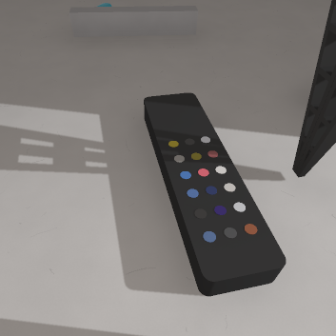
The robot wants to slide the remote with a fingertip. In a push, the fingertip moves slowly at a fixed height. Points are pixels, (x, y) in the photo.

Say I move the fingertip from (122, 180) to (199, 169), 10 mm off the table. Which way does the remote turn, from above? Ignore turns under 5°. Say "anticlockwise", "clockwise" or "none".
none
